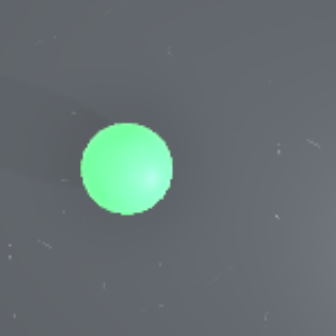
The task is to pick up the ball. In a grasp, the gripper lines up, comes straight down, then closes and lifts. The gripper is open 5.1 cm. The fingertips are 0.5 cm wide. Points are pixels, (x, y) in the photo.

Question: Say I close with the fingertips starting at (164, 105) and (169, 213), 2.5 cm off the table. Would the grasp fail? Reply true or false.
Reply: true
